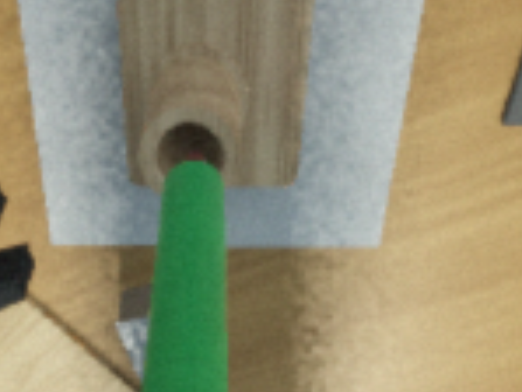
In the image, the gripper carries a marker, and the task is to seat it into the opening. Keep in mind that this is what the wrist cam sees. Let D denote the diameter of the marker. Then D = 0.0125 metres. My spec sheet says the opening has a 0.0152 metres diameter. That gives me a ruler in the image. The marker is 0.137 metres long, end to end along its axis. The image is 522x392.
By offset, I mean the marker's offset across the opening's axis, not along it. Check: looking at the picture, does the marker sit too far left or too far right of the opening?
Too far right
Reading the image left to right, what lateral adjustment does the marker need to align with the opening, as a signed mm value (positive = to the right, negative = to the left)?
-1.3 mm
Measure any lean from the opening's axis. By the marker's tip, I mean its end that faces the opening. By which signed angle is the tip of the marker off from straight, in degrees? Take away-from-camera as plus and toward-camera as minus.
+2.4°
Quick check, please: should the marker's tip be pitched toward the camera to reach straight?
Yes
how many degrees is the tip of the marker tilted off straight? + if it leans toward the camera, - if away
-2.4°
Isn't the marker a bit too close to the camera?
Yes
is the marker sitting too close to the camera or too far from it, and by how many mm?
too close to the camera, 4.4 mm
